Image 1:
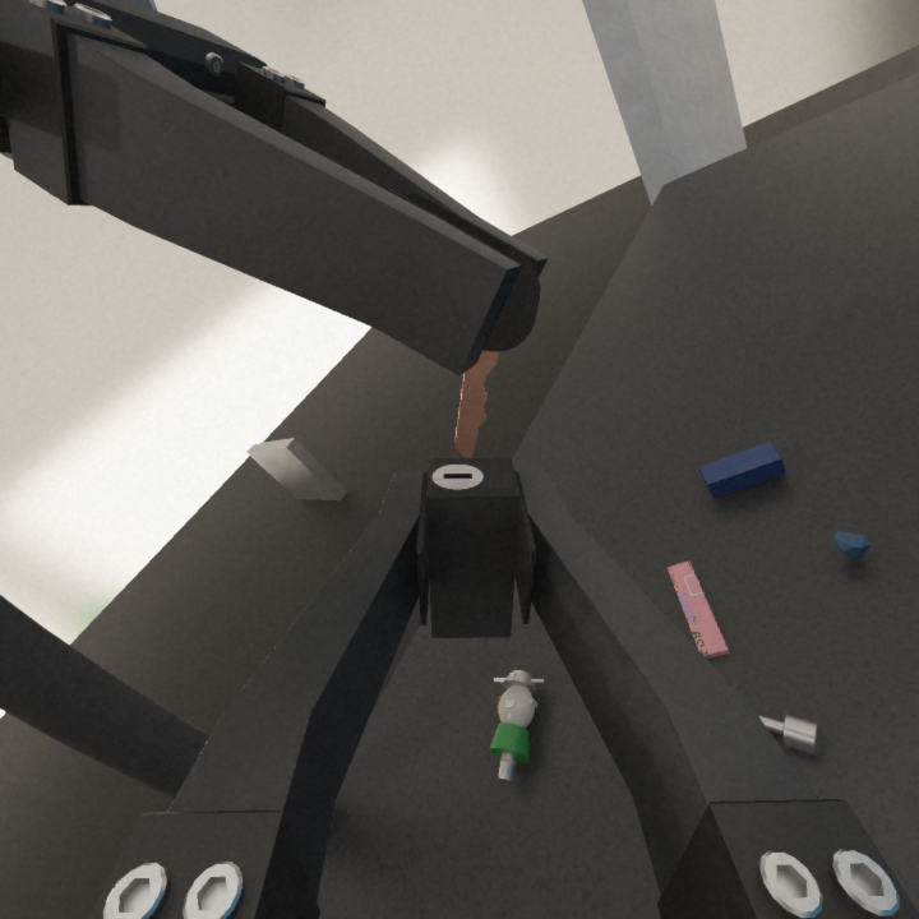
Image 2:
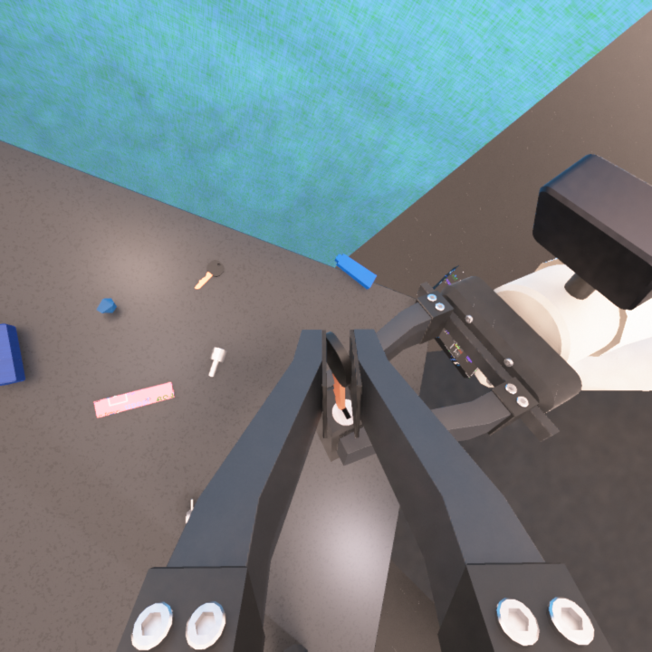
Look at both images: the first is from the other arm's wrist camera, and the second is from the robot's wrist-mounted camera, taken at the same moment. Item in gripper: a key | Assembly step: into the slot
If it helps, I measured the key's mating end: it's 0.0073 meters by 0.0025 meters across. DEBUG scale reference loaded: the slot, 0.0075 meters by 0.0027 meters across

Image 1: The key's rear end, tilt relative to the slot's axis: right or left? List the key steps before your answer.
Tip at (467, 455)
20 mm back along its center line: (478, 382)
If it were straight, that would be at (467, 381)
The difference has a component of 10.5 px right
At about 4.14 px/mm, that's 10.5 / 4.14 = 2.5 mm
Its rear end leans asin(2.5 / 20) = 7° that way, so its tip points left
So: right
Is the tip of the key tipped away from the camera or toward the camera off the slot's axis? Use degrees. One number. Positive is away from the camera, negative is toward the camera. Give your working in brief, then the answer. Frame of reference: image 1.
If it were straight, the key would be seen about 63° from end-on
It's seen about 63° from end-on
Its rear end leans 63 - 63 = 0°
So: 0
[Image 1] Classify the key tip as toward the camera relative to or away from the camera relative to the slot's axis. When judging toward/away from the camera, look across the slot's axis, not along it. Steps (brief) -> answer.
Image 1: tip at (467, 455), slot at (457, 476)
Image 2: tip at (339, 405), slot at (345, 412)
Let g be the gap along the axis, d the offset away from image 1's camera, and s the offset to the right in image 1
s ≈ 2.5 mm
In image 1 it looks 5.5 mm out along the axis: 0.87 g + 0.49 d - 0.01 s = 5.5
In image 2 it looks -3.3 mm across the axis (right is positive): -0.83 d - 0.55 s = -3.3
Solving: g = 5.0 mm, d = 2.3 mm
So: away
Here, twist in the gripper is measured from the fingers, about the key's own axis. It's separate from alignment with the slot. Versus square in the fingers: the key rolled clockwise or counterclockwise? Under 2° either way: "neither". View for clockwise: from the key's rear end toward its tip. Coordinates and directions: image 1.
counterclockwise
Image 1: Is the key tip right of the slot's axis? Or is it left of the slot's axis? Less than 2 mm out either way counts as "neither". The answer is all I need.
right
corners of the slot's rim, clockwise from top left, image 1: (443, 473), (471, 473), (472, 478), (443, 479)
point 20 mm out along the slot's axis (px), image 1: (457, 404)
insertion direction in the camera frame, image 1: [0.00, 0.89, 0.46]
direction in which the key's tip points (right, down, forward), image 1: [-0.13, 0.88, 0.46]
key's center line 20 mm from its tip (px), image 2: (338, 384)
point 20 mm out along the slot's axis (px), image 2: (347, 396)
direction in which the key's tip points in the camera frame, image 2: [0.06, 0.66, 0.75]
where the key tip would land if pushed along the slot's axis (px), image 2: (339, 409)
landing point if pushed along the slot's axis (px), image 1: (467, 472)
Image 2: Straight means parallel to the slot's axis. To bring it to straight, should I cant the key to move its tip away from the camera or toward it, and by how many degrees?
Tip away from the camera, 6°
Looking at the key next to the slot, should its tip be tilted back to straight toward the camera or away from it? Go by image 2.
Its tip should be tilted back away from the camera.
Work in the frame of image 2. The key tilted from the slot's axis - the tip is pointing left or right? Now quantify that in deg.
4° right
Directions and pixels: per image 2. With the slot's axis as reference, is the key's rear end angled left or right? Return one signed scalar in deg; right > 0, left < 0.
-4
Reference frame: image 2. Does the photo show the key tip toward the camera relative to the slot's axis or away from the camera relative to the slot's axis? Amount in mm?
0.9 mm away
